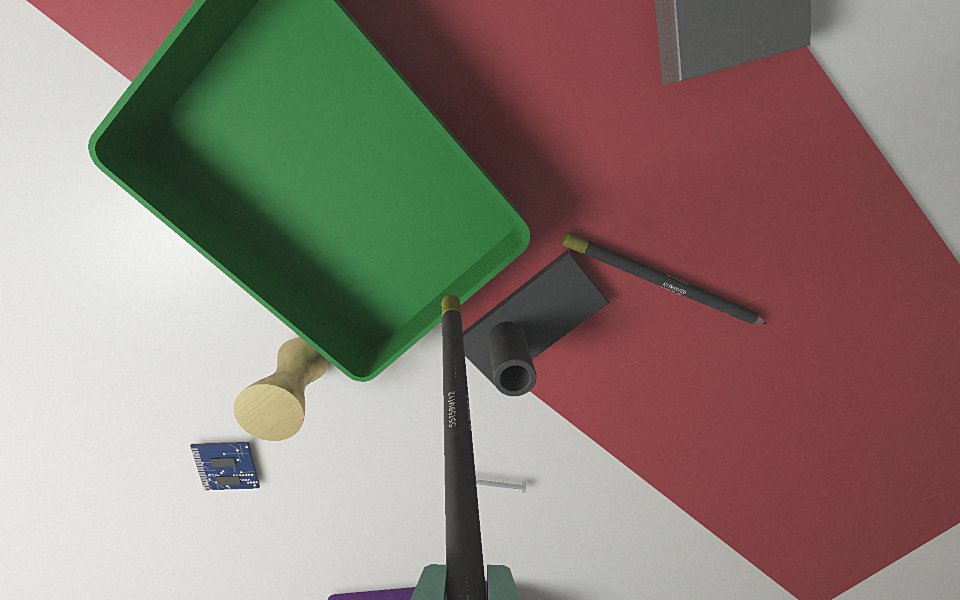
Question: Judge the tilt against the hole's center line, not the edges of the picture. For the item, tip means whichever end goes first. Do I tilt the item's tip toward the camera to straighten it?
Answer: No.
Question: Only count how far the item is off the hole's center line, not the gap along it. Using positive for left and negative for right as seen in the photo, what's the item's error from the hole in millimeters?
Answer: +23.4 mm
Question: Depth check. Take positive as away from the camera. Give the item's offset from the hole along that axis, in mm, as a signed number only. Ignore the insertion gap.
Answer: -45.8
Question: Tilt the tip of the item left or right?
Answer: Right
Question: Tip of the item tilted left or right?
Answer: Left
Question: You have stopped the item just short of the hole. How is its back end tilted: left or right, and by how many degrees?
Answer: Right, 2°
